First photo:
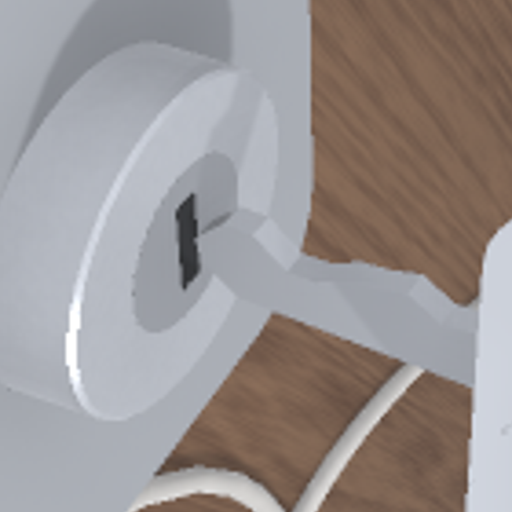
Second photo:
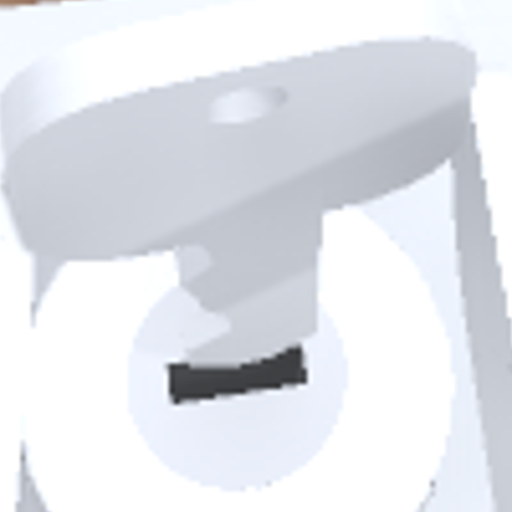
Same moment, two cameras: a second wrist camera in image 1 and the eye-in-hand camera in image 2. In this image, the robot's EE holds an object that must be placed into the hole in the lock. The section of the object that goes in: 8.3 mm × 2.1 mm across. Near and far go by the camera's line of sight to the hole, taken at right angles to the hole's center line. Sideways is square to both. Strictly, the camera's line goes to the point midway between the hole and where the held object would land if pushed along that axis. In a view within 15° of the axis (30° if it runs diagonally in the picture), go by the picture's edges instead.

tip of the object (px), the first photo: [206, 240]
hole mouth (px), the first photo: [188, 241]
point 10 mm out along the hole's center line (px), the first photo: [304, 279]
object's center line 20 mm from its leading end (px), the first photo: [428, 323]
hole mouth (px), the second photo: [237, 374]
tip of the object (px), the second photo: [249, 345]
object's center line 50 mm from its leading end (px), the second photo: [238, 36]
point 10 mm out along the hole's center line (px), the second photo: [241, 312]
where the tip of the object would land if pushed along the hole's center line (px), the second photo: [249, 348]
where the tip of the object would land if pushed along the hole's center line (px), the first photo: [199, 237]
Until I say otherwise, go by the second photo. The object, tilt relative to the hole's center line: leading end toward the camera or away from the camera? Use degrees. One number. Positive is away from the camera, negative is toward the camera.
6
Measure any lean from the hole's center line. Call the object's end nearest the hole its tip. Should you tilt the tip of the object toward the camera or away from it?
toward
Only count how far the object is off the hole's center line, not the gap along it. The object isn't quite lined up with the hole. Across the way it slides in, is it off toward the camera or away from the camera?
away
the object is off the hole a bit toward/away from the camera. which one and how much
away, 1.6 mm
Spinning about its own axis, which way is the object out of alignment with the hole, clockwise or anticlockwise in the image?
It's out anticlockwise.
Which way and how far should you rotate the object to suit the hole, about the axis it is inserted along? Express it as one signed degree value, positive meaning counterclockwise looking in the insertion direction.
-4°
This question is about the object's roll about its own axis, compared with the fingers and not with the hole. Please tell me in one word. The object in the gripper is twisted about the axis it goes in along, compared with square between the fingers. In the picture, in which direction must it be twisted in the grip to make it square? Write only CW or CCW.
CW
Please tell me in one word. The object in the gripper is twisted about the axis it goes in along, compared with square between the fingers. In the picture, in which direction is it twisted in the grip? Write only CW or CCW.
CCW
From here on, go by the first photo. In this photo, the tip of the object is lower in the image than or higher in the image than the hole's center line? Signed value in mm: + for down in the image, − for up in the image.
-0.5
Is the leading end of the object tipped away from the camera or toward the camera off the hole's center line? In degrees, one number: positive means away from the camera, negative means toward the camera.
6
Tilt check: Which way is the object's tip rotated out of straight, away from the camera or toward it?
The tip is rotated 6° away from the camera.
